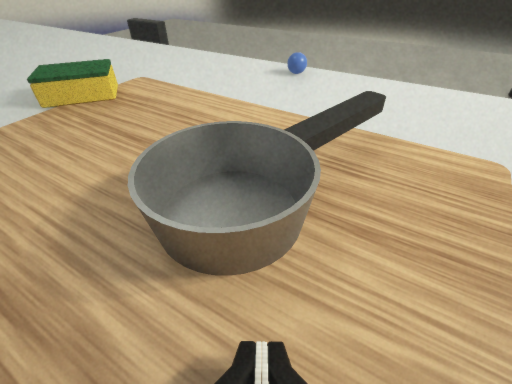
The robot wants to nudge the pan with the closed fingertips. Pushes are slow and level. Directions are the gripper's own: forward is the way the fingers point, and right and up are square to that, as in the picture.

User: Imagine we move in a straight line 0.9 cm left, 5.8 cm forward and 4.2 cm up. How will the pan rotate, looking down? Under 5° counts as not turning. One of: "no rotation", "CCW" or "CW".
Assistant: no rotation

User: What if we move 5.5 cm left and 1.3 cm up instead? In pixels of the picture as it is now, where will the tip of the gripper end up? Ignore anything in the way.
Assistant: (134, 322)
